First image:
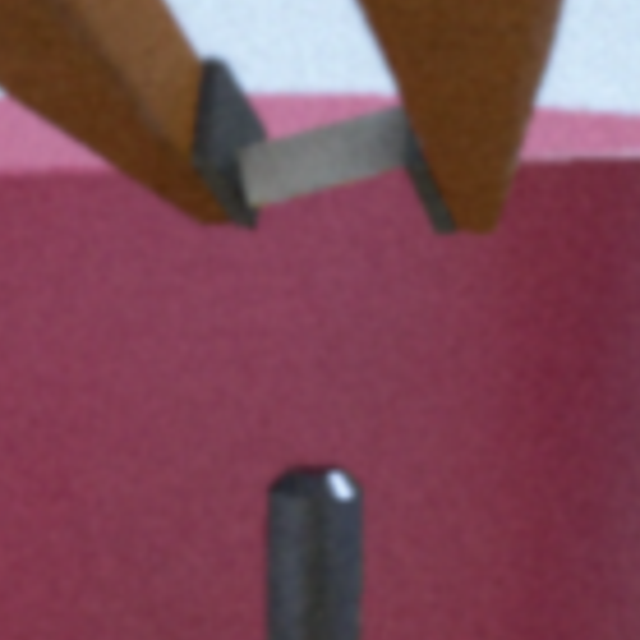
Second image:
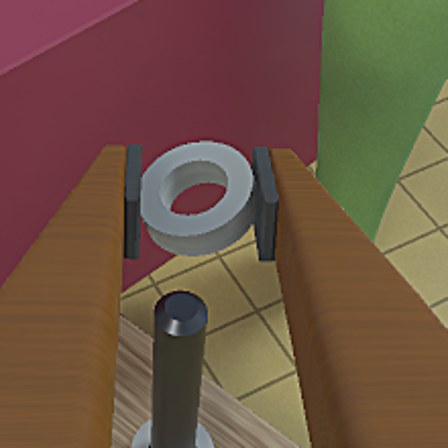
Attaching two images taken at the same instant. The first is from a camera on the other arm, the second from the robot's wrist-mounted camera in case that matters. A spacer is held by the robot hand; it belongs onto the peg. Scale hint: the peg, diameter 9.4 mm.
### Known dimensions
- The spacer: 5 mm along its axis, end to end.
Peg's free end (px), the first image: [315, 469]
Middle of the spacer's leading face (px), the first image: [342, 181]
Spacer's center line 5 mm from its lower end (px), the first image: [328, 129]
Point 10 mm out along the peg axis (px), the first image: [316, 365]
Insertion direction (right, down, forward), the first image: [0.00, 0.98, 0.21]
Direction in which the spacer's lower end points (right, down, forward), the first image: [0.26, 0.95, 0.14]
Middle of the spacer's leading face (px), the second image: [202, 209]
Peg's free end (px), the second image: [181, 307]
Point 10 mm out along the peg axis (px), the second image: [183, 273]
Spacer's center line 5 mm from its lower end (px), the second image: [194, 189]
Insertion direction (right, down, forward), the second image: [-0.01, 0.63, 0.77]
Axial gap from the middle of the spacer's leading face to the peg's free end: 27.3 mm
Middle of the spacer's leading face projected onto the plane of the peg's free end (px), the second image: [194, 308]
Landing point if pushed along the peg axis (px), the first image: [337, 471]
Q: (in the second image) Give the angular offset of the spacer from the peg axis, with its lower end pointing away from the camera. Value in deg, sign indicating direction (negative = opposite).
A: 1
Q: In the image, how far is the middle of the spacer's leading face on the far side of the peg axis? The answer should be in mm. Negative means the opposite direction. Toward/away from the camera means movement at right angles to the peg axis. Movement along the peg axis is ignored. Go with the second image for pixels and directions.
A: -0.2
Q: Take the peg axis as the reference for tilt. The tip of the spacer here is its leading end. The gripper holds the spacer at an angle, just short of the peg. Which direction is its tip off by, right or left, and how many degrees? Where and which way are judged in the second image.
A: Right, 16 degrees
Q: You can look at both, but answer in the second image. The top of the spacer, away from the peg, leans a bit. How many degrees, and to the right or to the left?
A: 16° to the left
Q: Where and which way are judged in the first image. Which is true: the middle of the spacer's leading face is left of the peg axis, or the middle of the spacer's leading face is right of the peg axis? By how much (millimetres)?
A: 2.1 mm right
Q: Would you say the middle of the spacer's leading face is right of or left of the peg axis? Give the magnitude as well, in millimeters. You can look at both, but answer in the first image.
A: 2.1 mm right
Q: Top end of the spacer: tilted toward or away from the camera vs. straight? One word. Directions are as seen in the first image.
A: away
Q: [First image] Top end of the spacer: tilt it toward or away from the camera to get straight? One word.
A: toward
